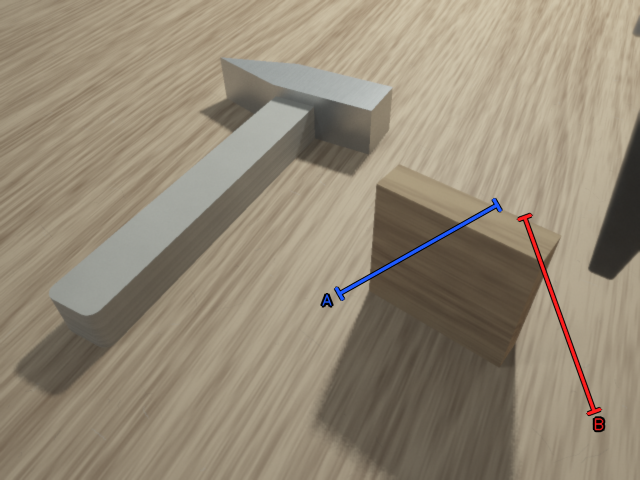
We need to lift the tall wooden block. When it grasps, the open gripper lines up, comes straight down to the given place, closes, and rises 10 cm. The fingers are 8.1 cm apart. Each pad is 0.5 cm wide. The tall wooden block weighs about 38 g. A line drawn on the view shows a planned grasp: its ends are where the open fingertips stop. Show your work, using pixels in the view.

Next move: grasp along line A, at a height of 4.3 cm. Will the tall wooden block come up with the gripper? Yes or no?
Open fingertips: (339, 293) and (497, 205)
Way in: clear.
The fingers overlap it by 2.0 cm from their tips.
Width at the pads: 1.9 cm
Once gripped, the pads press on it about 10° from head-on.
Weight: about 38 g
Center of mass: (449, 267), 0.7 cm horizontally from the middle of where it's gripped
The pads can hold that.
Answer: Yes
